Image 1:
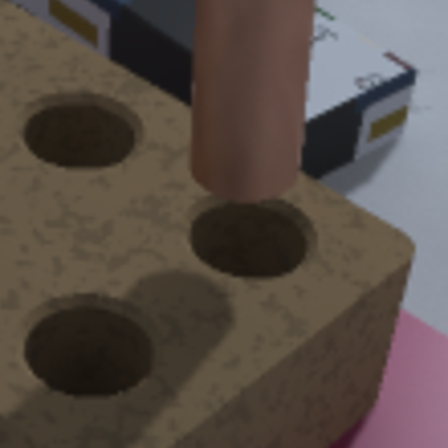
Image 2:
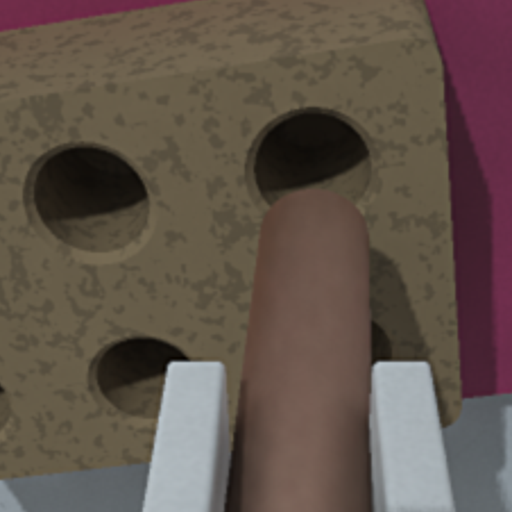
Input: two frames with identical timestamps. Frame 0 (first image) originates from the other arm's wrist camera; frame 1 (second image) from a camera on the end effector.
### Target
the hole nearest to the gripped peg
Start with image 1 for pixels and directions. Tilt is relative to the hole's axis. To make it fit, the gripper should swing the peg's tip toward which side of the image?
Left
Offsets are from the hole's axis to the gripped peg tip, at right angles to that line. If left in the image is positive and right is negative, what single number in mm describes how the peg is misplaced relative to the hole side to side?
+1.8 mm
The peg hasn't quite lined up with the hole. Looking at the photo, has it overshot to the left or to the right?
It has overshot to the left.
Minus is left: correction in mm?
1.8 mm
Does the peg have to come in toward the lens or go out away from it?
out
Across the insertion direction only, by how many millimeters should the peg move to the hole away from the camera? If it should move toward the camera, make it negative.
+2.1 mm
